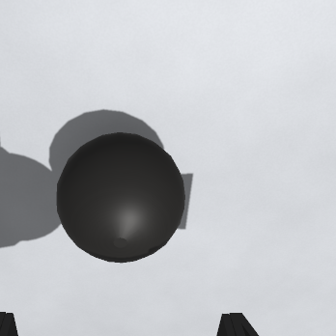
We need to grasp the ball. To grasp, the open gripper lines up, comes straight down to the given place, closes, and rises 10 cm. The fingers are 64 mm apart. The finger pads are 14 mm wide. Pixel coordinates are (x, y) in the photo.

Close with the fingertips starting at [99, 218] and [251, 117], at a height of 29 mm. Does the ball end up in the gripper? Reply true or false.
false
